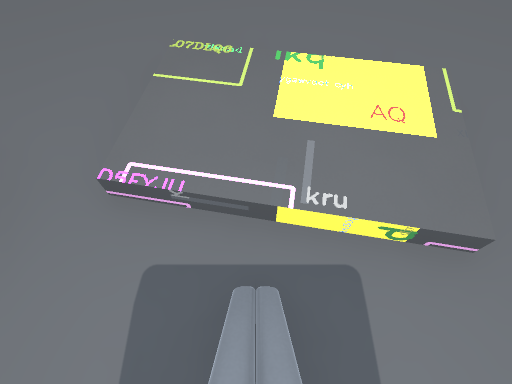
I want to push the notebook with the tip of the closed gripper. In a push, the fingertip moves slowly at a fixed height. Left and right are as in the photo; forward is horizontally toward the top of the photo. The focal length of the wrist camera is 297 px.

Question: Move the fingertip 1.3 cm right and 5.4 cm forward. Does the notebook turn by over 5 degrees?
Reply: No

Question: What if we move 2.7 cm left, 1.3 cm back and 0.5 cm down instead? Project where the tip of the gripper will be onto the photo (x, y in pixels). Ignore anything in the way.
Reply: [162, 349]
